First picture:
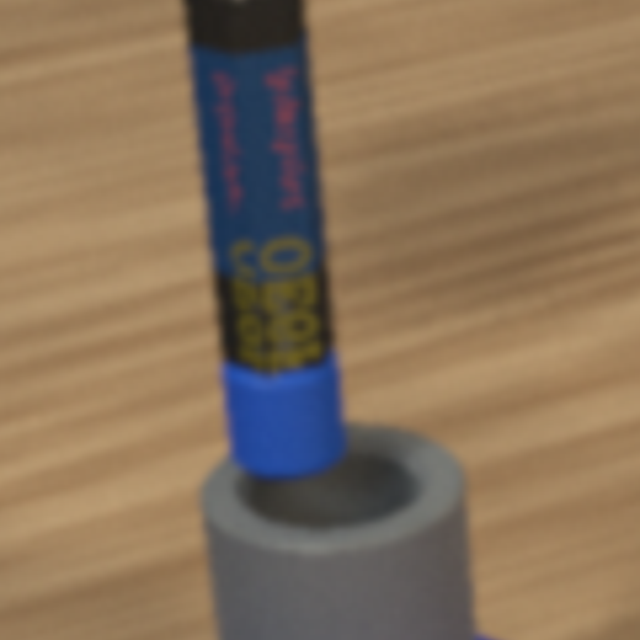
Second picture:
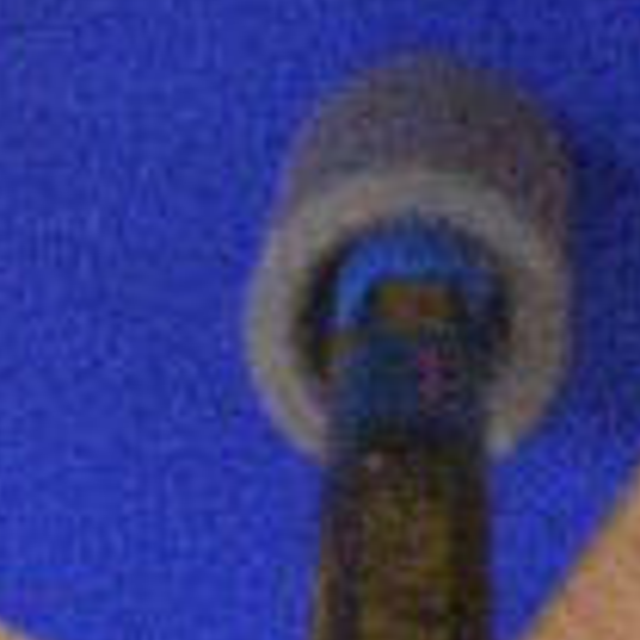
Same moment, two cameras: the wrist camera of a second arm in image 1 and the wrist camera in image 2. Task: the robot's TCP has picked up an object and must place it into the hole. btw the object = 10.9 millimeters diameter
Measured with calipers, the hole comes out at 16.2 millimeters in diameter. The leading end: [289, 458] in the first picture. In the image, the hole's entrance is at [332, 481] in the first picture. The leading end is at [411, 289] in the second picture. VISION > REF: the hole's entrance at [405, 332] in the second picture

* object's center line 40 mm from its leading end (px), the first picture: [248, 41]
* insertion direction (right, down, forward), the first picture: [0.00, 0.81, 0.58]
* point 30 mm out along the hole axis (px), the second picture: [384, 482]
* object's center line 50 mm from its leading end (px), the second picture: [402, 558]
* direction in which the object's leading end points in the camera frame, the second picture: [0.10, -0.52, 0.85]
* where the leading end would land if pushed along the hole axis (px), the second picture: [412, 280]
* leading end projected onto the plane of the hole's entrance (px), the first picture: [291, 477]

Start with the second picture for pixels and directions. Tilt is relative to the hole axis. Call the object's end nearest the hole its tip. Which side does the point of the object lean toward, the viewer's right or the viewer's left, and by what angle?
The viewer's left, 2°

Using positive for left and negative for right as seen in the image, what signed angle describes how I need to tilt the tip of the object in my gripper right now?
-2°

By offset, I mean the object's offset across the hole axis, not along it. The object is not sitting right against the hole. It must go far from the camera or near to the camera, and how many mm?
Far from the camera, by 4.1 mm.

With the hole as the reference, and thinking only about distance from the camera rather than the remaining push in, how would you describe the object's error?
Closer to the camera than the target
